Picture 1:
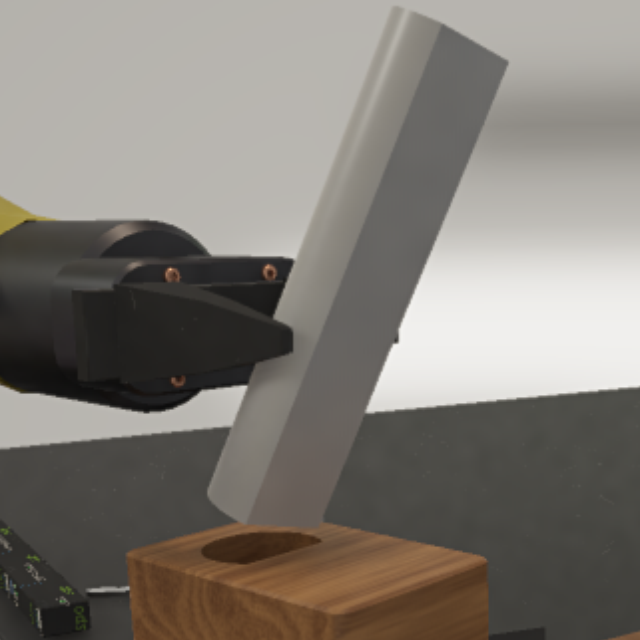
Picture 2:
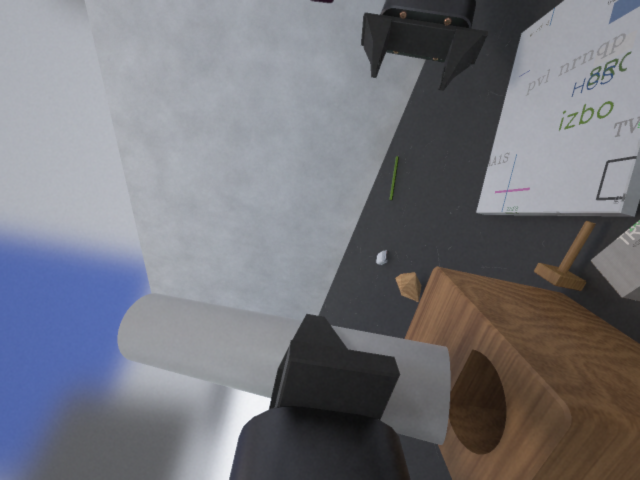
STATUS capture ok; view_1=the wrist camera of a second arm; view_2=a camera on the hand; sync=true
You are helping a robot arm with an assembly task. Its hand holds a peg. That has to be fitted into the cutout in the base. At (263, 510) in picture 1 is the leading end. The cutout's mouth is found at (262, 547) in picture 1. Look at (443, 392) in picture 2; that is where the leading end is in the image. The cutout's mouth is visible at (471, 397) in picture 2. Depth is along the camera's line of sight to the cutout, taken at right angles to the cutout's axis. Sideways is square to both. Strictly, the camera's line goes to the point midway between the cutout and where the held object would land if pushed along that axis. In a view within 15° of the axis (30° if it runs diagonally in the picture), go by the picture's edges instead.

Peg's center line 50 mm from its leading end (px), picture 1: (328, 345)
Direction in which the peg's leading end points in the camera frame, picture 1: [-0.39, 0.88, 0.25]
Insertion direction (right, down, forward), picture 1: [0.02, 0.97, 0.23]
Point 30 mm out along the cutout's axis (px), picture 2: (393, 385)
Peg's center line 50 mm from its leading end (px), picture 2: (312, 363)
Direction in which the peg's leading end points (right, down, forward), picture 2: [0.95, 0.10, -0.28]
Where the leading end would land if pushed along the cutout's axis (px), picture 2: (469, 397)
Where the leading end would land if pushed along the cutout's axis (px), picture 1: (265, 547)

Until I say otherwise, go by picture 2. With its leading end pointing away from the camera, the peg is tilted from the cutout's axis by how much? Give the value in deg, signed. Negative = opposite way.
-24

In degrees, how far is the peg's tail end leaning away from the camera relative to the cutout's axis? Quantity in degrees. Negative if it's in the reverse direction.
24

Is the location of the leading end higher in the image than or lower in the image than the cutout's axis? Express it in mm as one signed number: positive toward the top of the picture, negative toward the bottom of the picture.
0

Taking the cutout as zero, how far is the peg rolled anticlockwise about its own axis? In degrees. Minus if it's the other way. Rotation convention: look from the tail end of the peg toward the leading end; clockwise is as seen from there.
-2

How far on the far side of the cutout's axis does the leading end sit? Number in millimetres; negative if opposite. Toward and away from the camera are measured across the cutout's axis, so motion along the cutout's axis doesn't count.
1

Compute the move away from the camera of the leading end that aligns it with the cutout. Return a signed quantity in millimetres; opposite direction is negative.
-1

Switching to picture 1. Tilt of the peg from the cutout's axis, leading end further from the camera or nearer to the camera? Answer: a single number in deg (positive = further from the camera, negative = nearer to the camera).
7

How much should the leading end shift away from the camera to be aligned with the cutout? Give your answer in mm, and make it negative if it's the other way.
0

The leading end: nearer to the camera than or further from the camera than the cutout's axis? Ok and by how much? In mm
0 mm
